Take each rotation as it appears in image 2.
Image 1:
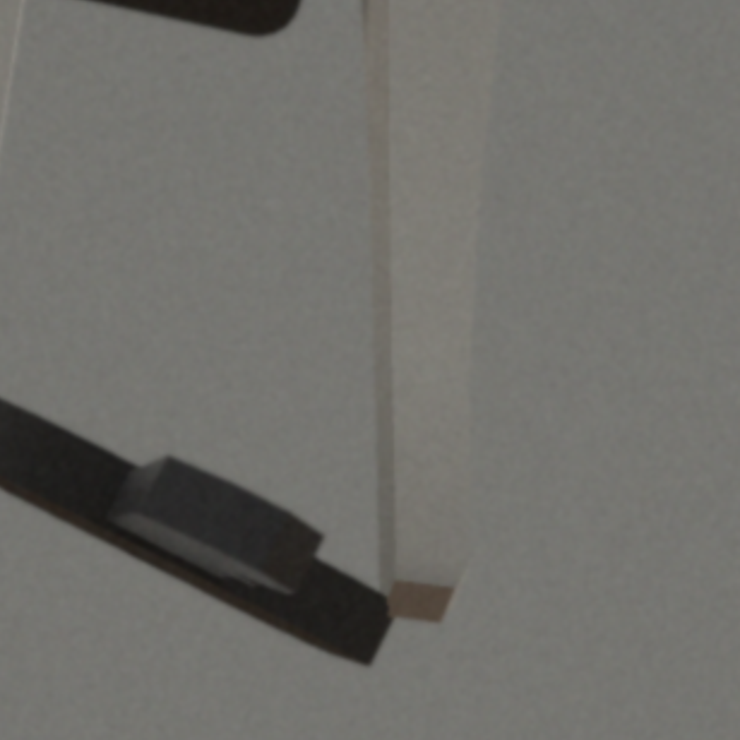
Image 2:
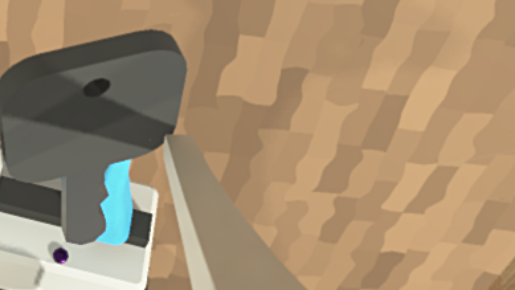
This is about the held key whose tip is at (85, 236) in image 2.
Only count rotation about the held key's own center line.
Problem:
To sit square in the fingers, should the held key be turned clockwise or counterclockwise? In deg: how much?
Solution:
clockwise, 19 degrees
